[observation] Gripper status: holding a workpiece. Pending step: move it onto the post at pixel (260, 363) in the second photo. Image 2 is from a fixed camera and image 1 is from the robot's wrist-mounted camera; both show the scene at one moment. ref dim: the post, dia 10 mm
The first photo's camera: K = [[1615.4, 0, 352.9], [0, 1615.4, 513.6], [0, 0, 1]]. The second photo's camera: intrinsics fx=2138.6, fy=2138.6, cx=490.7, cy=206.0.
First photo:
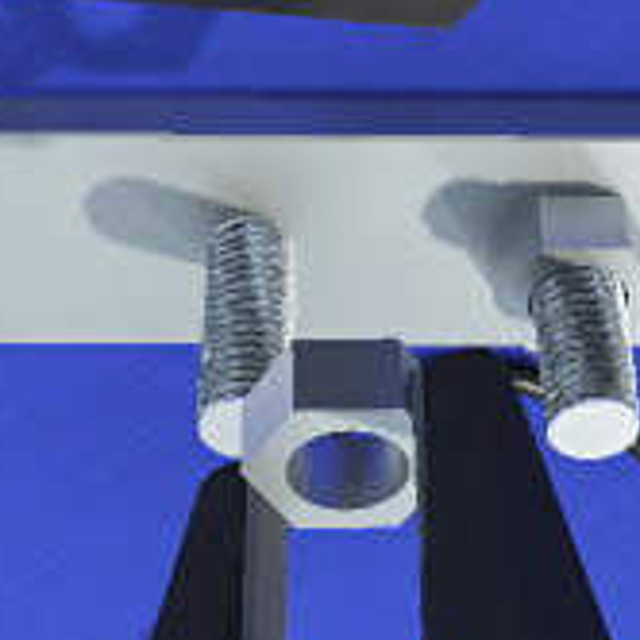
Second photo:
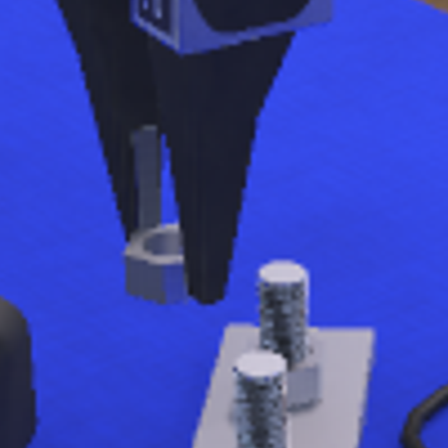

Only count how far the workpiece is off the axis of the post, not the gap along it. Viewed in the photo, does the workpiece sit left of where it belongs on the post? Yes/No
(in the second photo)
Yes
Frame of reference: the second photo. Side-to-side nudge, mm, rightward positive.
15.4 mm
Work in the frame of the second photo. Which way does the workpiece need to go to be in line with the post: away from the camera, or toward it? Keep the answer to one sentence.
It needs to go toward the camera.
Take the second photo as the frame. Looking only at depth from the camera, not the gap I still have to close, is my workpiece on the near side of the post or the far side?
It's on the far side.
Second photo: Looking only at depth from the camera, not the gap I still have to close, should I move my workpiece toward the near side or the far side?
Toward the near side.
